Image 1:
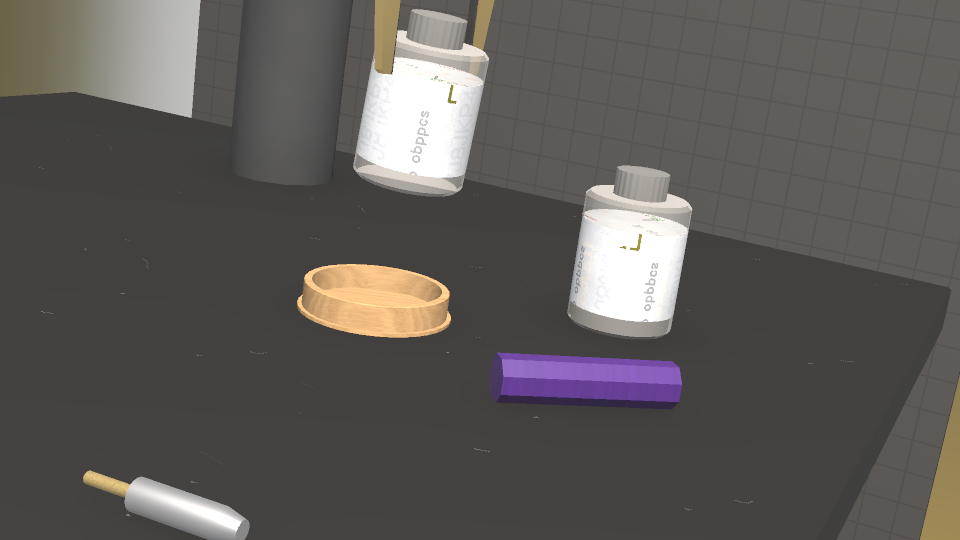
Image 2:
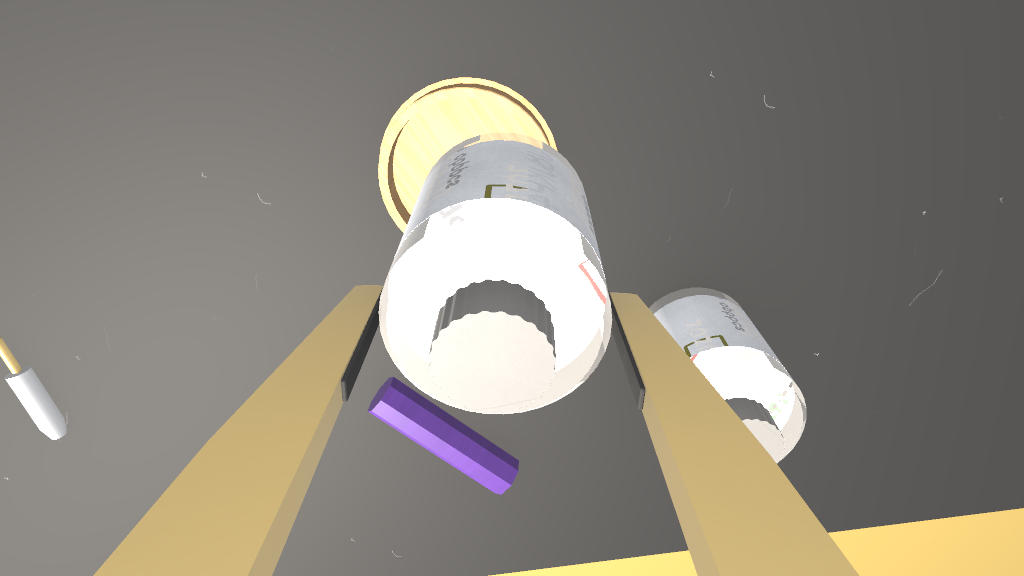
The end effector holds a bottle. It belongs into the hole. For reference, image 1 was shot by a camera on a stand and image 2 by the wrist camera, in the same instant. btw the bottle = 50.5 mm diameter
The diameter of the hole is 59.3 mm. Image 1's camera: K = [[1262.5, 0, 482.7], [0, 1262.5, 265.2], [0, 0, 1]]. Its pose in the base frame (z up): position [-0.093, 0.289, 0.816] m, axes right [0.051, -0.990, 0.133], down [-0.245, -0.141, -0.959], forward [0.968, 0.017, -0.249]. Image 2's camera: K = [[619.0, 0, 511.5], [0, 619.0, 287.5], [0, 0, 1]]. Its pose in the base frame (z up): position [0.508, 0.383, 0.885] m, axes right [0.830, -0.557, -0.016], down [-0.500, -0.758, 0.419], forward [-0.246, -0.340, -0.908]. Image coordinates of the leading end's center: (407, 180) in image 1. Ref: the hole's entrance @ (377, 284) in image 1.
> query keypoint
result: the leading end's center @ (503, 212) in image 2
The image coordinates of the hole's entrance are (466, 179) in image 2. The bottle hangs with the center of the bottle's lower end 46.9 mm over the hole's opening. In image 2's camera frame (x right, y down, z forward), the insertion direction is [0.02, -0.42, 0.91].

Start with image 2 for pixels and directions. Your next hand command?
Tilt the bottle's tail end 5° up in the image, pivoting on its leading end. Move the bottle 15 mm left. Then guide it straight in.
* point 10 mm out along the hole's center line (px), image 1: (379, 263)
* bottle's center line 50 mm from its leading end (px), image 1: (428, 72)
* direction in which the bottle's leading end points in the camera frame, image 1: [-0.21, 0.93, 0.30]
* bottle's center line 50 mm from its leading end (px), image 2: (497, 298)
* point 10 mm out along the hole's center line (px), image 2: (464, 186)
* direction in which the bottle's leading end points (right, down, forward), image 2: [0.02, -0.50, 0.86]
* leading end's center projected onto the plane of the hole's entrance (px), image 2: (507, 173)
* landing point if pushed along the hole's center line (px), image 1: (395, 278)
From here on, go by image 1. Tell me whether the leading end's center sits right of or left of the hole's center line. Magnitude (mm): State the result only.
right, 8 mm
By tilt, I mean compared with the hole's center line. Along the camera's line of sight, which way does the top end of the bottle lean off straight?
Toward the camera
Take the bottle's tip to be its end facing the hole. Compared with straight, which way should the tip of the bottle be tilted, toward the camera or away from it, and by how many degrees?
Toward the camera, 3°
